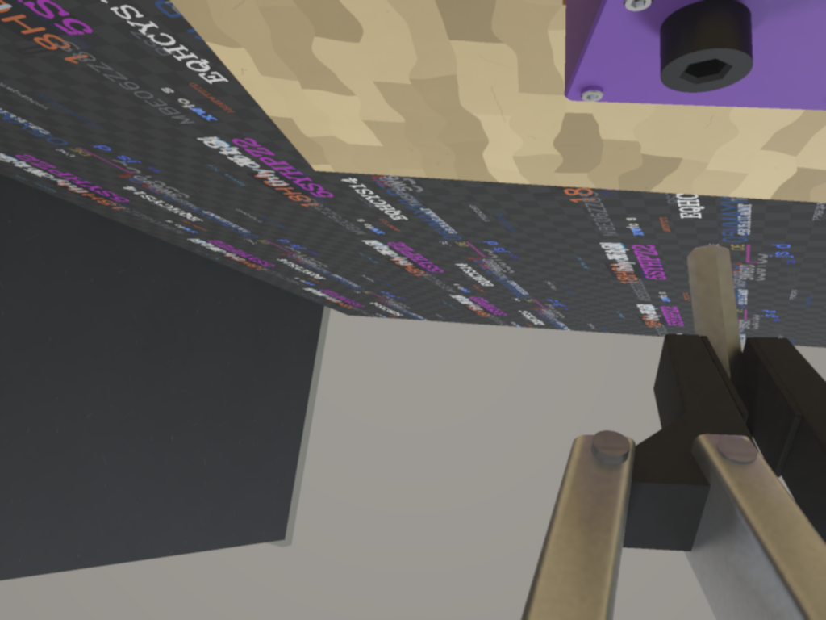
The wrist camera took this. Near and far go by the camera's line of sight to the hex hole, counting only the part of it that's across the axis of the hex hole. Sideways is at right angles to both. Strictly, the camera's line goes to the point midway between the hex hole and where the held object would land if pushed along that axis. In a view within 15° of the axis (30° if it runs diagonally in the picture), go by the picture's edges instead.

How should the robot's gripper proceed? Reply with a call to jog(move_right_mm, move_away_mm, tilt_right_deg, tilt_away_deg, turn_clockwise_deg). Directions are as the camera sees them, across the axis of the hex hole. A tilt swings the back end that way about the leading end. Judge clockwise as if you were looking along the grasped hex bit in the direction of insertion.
jog(0.4, -1.0, -4, 6, 2)
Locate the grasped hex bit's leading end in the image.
(707, 251)
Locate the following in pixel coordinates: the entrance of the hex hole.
(705, 71)
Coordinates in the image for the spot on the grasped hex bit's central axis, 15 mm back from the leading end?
(717, 334)
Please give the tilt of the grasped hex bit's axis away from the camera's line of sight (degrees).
69 degrees
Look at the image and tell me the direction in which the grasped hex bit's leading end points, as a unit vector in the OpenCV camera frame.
[0.02, -0.95, 0.30]
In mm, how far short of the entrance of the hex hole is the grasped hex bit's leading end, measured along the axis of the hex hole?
33.1 mm
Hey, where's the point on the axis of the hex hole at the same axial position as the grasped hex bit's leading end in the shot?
(709, 249)
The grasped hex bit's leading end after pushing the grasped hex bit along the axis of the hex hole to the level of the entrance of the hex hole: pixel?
(703, 74)
